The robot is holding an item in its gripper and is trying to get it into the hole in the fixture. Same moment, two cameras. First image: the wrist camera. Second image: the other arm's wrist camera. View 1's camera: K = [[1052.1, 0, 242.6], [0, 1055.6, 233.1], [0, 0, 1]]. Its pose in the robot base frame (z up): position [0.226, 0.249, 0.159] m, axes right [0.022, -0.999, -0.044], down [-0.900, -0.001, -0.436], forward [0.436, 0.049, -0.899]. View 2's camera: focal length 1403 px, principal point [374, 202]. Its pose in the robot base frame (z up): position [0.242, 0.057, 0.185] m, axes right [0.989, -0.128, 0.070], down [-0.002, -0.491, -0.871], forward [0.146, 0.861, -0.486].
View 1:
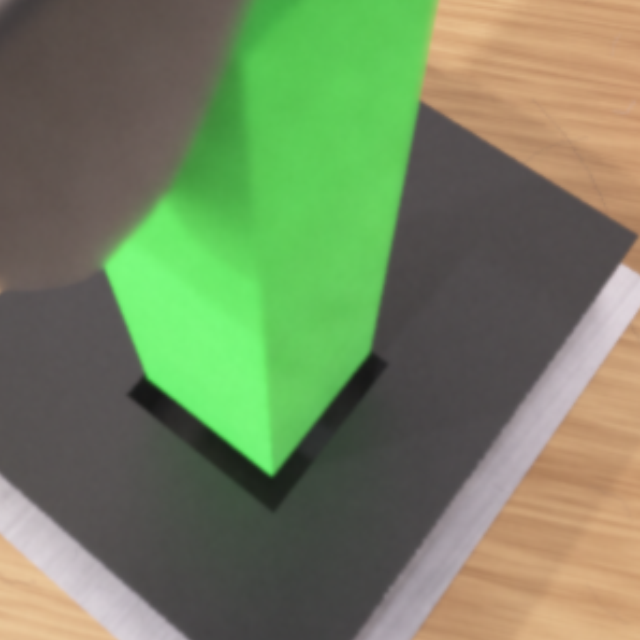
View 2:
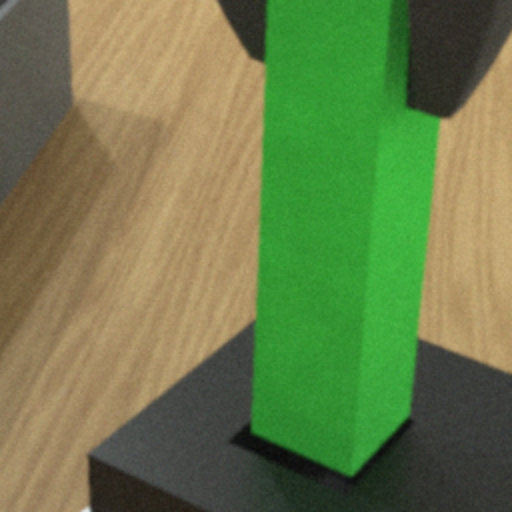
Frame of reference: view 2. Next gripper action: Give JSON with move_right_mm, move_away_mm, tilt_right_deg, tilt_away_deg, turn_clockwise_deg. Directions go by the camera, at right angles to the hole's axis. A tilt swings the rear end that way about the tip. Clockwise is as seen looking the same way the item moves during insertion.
{"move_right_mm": -1.4, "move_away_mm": 0.0, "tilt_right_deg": 0, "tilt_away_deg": 0, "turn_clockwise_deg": 0}
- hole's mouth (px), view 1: [257, 379]
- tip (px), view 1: [259, 365]
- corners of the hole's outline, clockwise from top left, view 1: [243, 259], [389, 363], [273, 513], [125, 394]
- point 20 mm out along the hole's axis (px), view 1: [252, 324]
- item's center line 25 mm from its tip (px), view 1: [252, 289]
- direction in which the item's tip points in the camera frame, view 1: [0.04, 0.44, 0.90]
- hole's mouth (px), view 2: [323, 431]
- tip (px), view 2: [331, 424]
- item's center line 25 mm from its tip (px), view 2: [339, 307]
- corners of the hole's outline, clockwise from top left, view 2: [226, 441], [302, 374], [416, 421], [346, 495]
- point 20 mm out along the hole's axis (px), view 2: [329, 339]
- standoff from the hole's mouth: 2 mm
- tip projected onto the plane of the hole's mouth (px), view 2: [330, 431]
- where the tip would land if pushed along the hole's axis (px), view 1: [259, 369]
